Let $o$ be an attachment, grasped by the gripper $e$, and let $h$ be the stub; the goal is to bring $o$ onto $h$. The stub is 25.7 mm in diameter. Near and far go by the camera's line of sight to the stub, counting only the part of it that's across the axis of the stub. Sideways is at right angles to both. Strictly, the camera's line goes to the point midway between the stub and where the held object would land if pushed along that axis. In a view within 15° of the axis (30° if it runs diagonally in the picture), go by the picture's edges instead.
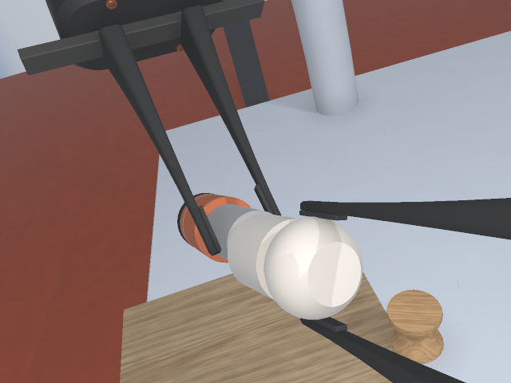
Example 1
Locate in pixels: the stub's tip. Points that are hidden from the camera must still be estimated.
(259, 242)
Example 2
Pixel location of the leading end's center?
(261, 251)
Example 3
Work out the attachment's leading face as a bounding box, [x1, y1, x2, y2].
[227, 213, 294, 288]
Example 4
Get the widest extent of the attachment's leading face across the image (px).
76 px
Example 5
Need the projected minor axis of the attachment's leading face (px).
66 px
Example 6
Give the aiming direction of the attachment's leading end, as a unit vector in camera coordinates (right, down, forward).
[-0.45, -0.02, 0.89]
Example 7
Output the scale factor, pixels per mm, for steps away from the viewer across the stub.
2.3
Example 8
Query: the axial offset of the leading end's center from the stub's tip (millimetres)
2.5 mm
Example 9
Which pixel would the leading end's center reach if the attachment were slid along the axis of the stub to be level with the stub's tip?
(259, 250)
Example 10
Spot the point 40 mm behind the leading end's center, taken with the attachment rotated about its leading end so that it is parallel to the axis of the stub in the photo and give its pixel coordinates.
(304, 270)
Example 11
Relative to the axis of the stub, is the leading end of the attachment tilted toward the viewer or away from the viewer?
Toward
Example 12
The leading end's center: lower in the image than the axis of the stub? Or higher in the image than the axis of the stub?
Lower
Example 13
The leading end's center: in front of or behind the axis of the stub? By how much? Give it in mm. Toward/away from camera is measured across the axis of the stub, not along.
Behind, 1.5 mm
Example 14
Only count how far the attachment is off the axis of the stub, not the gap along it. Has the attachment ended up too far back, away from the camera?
Yes
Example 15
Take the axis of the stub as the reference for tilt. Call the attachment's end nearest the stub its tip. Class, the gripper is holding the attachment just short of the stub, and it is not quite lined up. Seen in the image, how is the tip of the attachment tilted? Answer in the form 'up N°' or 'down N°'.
down 3°
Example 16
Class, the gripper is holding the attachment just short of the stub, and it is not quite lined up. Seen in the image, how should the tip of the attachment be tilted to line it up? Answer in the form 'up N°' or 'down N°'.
up 3°
